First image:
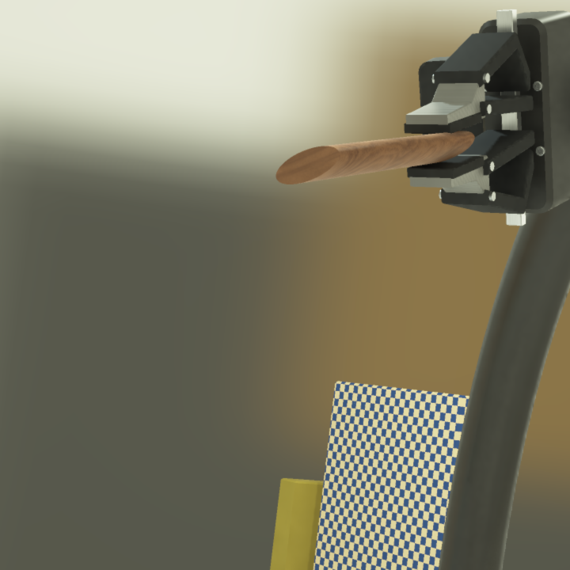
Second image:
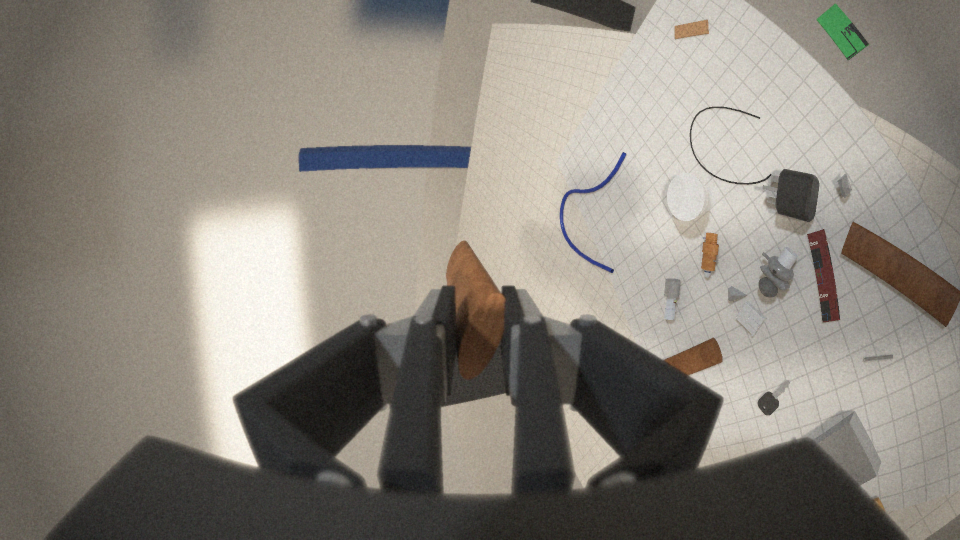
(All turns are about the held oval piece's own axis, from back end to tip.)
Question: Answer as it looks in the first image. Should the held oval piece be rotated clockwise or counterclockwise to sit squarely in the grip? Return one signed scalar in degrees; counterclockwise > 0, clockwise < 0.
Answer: -20
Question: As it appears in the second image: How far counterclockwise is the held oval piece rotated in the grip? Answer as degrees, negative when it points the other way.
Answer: -20
